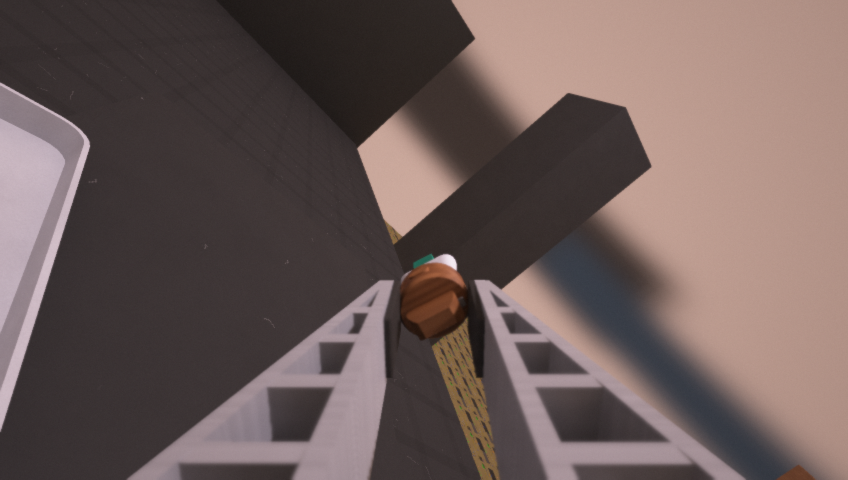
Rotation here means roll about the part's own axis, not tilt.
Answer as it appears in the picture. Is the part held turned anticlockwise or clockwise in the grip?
Anticlockwise
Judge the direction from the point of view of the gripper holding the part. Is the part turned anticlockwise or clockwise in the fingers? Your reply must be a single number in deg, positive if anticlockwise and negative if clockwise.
27
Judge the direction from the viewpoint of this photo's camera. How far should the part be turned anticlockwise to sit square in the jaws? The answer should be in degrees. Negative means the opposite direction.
-27
